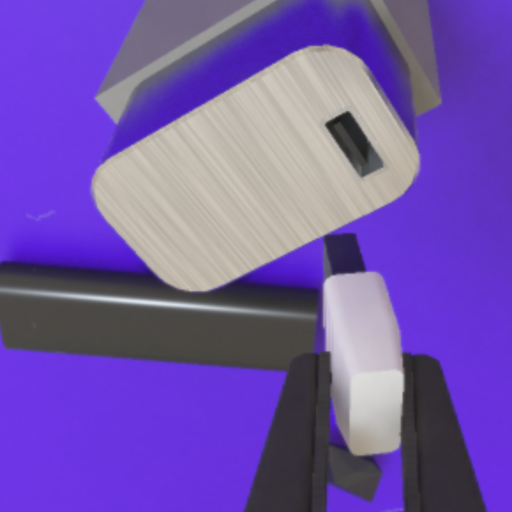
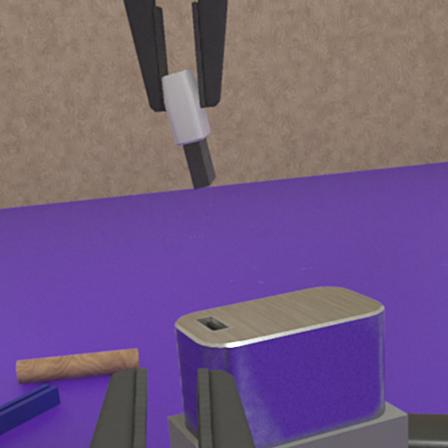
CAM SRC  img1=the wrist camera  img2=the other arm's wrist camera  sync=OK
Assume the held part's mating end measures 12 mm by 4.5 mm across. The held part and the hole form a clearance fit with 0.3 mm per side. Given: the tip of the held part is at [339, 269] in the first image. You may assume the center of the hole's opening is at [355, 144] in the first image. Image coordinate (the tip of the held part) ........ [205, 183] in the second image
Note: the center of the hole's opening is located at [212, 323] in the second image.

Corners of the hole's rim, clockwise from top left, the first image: [323, 123], [349, 109], [385, 165], [360, 178]
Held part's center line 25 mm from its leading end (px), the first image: [370, 390]
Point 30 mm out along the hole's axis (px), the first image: [353, 243]
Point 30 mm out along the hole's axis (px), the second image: [203, 220]
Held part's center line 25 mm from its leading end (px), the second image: [181, 88]
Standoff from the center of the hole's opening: 40.3 mm
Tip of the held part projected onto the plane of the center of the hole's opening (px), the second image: [217, 326]
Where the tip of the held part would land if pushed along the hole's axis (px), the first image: [344, 130]

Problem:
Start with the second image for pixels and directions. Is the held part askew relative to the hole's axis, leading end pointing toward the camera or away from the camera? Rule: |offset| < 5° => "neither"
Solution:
neither

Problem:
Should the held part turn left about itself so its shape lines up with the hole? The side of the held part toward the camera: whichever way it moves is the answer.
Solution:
No

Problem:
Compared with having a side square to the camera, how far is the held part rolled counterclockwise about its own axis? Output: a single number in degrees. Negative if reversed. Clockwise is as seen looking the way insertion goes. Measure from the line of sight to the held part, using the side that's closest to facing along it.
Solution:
-10

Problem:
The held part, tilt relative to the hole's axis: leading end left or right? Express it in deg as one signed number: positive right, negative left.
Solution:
10

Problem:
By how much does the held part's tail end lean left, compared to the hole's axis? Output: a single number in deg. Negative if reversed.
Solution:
10

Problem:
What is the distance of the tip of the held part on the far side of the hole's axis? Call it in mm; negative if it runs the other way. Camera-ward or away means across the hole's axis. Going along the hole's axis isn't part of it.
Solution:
-3.1

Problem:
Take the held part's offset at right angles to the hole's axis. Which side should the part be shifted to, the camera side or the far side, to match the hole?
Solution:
The far side, 3.1 mm.
